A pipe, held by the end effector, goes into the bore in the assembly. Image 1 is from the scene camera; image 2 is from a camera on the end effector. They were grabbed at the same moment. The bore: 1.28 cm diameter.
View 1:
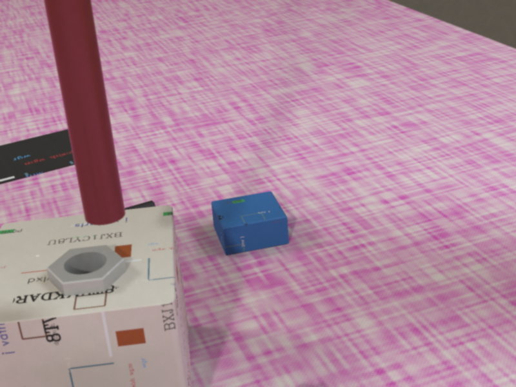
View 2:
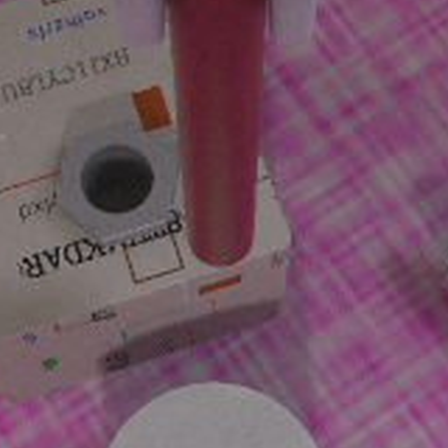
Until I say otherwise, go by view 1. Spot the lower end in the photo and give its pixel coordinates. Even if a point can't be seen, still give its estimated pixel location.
x=105, y=215
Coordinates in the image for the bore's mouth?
x=85, y=262
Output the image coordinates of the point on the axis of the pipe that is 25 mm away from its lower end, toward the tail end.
x=89, y=126
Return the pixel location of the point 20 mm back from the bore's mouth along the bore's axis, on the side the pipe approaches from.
x=73, y=203
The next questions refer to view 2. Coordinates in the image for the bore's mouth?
x=117, y=178
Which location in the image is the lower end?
x=220, y=234
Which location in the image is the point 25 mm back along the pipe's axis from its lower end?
x=219, y=182
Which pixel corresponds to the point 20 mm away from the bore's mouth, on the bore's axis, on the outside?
x=109, y=139
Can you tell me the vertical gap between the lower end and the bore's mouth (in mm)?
26.6
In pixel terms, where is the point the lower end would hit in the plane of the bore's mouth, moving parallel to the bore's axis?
x=221, y=279
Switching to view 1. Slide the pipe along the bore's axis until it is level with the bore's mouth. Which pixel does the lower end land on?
x=120, y=300
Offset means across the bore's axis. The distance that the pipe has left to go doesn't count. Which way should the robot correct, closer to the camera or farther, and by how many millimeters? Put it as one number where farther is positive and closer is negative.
+24.4 mm
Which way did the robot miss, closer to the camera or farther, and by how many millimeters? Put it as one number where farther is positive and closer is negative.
-24.4 mm
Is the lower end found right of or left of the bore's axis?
right
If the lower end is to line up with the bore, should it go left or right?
left
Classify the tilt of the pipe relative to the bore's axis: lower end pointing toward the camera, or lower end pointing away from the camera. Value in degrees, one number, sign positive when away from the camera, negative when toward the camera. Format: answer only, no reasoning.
0
